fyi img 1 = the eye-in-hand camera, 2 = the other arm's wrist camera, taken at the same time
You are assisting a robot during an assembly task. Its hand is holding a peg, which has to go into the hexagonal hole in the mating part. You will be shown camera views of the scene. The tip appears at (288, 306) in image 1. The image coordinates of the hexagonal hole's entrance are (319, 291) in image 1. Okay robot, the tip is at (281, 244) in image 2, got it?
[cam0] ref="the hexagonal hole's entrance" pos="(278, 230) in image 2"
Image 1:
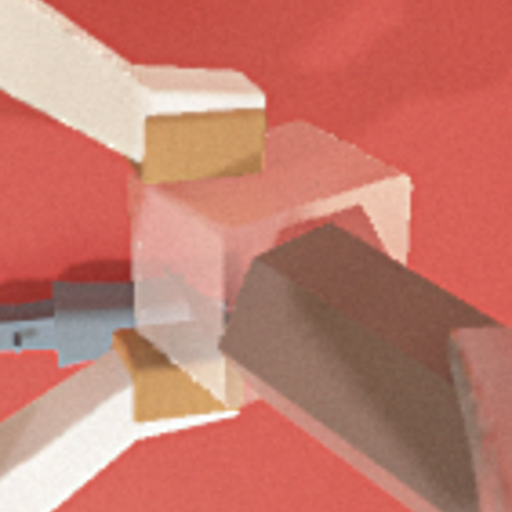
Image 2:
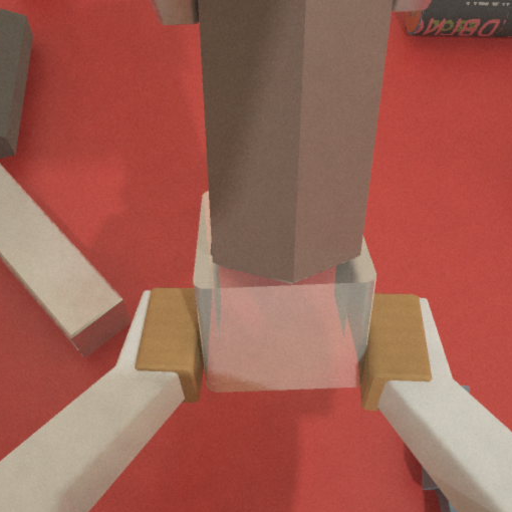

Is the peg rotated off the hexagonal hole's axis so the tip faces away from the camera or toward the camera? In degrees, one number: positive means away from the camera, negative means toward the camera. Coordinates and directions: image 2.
-4
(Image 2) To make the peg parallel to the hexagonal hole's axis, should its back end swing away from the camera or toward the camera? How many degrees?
4 degrees toward
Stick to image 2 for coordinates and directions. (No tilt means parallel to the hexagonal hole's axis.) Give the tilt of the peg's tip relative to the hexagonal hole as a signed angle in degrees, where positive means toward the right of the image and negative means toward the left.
-2°
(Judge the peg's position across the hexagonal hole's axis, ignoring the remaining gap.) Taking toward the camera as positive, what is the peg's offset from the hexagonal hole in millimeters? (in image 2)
6.1 mm
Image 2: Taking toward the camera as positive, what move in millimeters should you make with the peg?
-6.1 mm
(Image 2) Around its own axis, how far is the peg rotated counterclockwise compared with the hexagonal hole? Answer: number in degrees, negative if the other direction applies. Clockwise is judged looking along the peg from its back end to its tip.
4
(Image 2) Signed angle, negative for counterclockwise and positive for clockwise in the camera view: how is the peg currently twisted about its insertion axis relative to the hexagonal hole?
-4°
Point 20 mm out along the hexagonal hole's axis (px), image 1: (412, 354)
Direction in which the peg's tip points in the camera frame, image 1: [-0.58, -0.50, 0.64]
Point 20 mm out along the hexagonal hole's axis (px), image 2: (278, 119)
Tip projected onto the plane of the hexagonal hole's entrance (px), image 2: (281, 249)
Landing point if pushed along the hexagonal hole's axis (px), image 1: (284, 304)
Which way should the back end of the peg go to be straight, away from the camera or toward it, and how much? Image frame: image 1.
Toward the camera, 4 degrees.
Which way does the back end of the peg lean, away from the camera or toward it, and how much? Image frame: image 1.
Away from the camera, 4 degrees.
